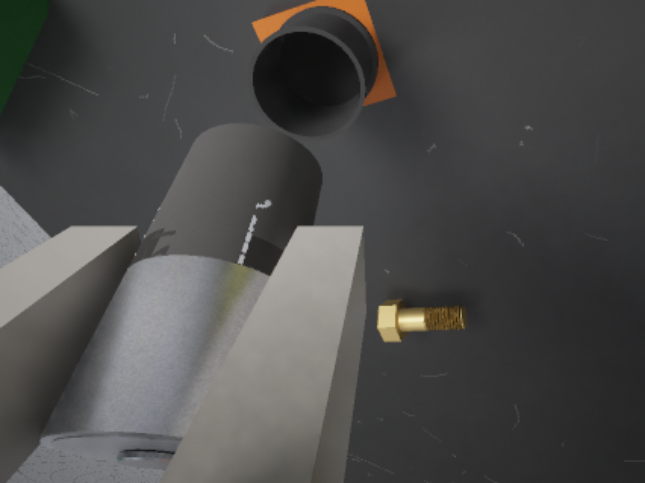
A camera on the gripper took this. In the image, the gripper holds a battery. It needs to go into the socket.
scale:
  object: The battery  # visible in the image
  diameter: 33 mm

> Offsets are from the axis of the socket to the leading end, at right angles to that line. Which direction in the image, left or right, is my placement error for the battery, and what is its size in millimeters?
Left, 7.3 mm
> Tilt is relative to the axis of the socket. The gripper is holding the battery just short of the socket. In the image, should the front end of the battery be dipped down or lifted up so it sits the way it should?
down
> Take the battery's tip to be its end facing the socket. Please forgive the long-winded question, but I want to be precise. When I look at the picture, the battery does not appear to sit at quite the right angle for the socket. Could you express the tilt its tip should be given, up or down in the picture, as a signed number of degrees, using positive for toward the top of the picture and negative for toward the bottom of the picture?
-21°
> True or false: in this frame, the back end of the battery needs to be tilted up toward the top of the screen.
True
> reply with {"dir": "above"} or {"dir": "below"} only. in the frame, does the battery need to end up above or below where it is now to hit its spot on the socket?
{"dir": "above"}
